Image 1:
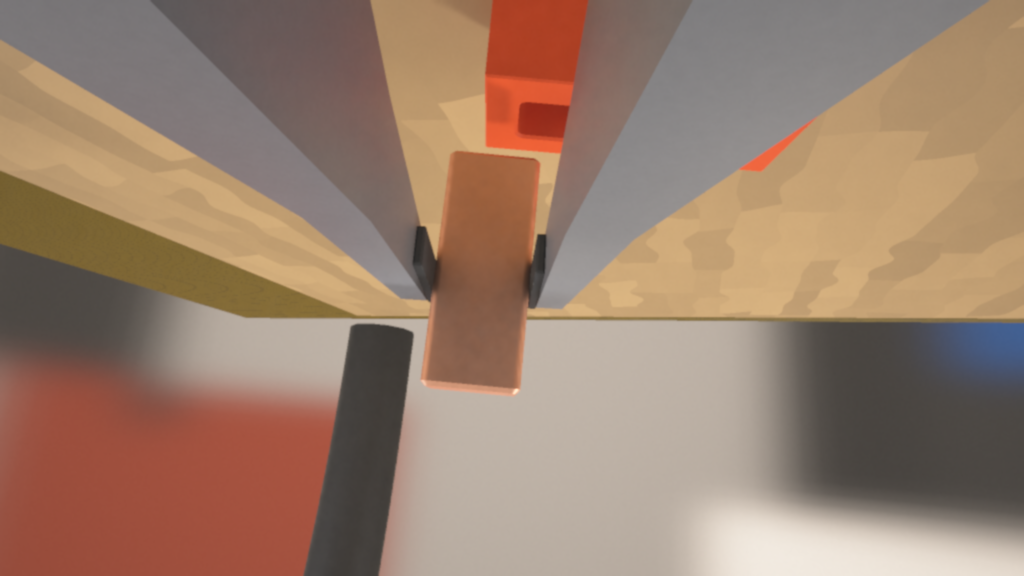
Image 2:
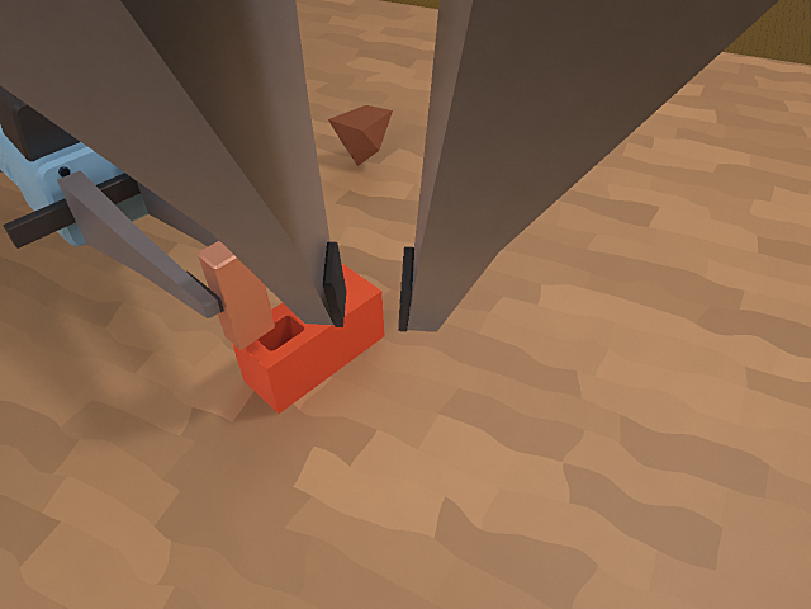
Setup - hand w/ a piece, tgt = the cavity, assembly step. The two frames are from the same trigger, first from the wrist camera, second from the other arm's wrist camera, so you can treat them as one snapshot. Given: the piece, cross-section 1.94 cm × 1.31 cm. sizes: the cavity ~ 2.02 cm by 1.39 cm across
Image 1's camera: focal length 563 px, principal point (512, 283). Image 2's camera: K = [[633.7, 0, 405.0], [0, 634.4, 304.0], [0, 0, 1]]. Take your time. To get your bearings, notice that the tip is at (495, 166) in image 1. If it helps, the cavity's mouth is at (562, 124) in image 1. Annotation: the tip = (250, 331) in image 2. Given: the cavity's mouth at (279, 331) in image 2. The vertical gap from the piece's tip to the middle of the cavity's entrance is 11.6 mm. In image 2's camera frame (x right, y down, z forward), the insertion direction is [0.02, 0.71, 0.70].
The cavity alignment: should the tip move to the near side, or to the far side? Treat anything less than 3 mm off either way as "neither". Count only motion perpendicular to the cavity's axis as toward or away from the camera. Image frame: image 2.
far side

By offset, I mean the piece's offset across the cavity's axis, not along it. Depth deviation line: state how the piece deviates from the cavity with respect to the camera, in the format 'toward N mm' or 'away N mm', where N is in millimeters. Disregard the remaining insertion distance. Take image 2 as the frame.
toward 7 mm

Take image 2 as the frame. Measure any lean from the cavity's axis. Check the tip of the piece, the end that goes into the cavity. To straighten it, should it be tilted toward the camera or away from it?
Toward the camera
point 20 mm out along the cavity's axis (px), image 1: (557, 205)
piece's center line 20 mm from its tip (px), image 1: (486, 251)
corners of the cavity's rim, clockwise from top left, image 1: (519, 102), (613, 111), (600, 144), (516, 136)
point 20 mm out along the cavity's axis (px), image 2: (272, 301)
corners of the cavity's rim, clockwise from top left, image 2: (253, 335), (287, 313), (306, 328), (271, 351)
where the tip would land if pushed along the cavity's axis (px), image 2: (255, 349)
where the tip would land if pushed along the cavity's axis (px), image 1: (499, 120)
